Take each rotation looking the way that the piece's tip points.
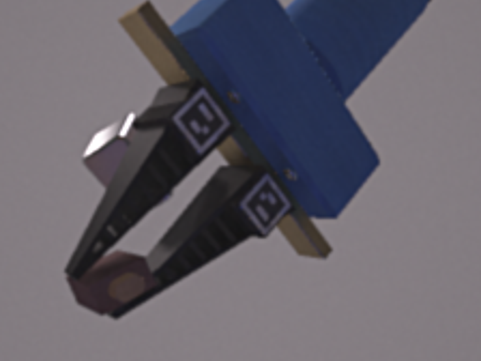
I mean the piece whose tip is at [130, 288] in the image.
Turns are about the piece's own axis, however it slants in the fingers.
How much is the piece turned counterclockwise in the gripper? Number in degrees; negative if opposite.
19

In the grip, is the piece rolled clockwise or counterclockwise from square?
Counterclockwise

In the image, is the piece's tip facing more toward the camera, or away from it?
Toward
